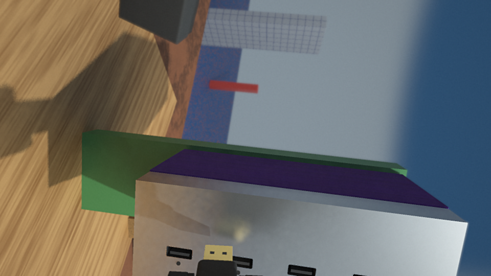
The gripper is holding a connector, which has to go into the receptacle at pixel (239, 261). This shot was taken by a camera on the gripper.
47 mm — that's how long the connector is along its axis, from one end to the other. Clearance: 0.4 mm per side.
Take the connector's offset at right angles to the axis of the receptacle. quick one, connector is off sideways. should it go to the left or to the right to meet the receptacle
to the right

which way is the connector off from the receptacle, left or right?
left

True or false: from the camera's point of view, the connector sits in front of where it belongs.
True

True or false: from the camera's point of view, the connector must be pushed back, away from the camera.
True

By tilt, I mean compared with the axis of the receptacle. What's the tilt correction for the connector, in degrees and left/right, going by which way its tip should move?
10.3° right

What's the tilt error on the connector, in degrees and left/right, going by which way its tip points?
10.3° left

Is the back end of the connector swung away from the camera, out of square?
Yes
